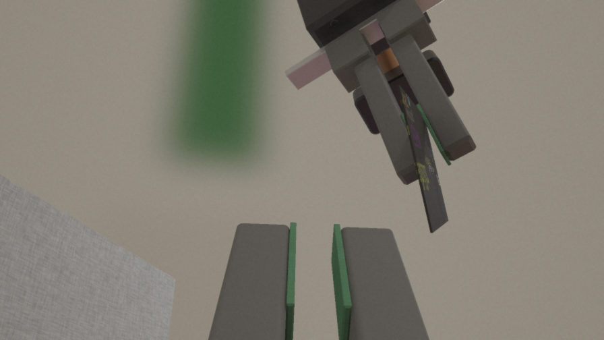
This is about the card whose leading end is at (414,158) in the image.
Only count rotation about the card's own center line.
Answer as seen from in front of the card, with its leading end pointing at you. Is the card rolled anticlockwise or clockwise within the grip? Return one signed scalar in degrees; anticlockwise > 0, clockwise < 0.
-15

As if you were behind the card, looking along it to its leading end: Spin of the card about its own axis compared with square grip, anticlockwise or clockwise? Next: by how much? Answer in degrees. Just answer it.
anticlockwise, 15 degrees

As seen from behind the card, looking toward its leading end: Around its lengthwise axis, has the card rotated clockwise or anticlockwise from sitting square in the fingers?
anticlockwise

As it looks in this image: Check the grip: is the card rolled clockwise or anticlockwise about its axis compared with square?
clockwise
